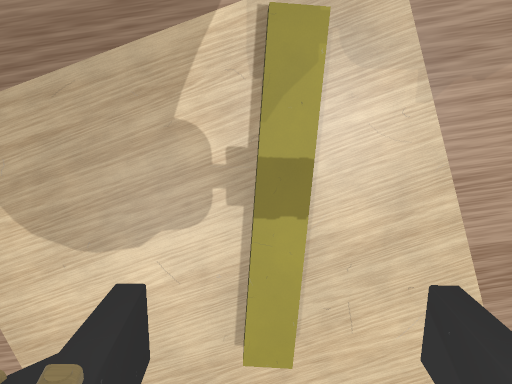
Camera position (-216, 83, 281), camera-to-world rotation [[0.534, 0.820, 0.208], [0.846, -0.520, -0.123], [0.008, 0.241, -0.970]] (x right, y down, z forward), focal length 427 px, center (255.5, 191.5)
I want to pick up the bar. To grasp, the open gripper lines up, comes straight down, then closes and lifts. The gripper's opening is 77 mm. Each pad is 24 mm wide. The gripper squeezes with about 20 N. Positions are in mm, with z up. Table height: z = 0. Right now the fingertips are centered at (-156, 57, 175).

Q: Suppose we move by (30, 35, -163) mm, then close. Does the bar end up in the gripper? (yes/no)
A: no

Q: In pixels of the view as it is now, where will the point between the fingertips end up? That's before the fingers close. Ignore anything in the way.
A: (336, 197)

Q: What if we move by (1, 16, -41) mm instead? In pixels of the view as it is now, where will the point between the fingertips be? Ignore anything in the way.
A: (315, 244)

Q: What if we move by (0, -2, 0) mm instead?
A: (280, 327)
